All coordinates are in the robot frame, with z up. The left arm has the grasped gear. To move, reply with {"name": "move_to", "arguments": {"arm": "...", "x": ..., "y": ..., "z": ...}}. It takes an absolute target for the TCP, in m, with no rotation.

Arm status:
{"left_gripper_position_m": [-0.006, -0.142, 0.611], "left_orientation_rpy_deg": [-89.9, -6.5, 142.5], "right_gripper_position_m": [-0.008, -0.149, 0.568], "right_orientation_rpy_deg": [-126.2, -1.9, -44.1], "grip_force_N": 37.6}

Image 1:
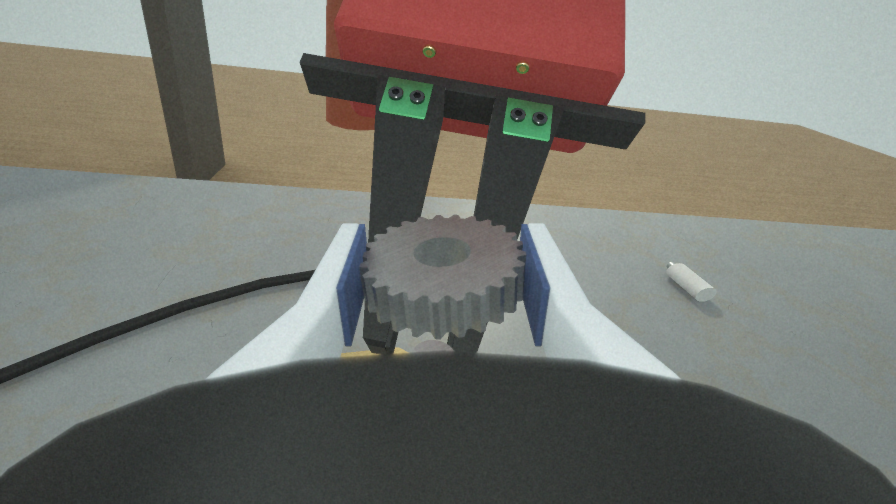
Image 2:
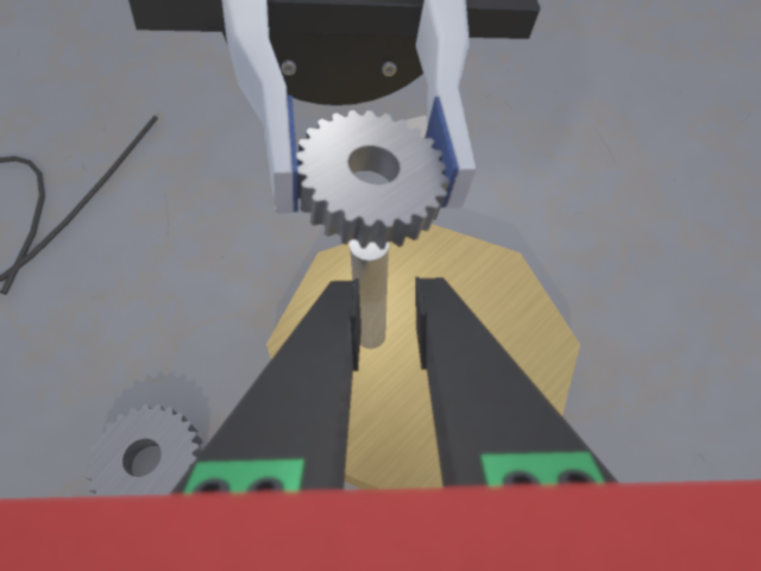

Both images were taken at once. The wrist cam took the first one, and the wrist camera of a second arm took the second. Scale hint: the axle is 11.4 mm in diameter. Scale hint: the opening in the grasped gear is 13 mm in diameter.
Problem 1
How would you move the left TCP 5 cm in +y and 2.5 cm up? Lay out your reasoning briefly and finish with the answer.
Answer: Now at [-0.006, -0.142, 0.611]
Move by [0.000, 0.050, 0.025]
x: -0.006 + 0.000 = -0.006
y: -0.142 + 0.050 = -0.092
z: 0.611 + 0.025 = 0.636
Answer: {"name": "move_to", "arguments": {"arm": "left", "x": -0.006, "y": -0.092, "z": 0.636}}

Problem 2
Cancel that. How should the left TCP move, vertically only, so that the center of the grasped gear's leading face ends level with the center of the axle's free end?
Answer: {"name": "move_to", "arguments": {"arm": "left", "x": -0.006, "y": -0.142, "z": 0.588}}
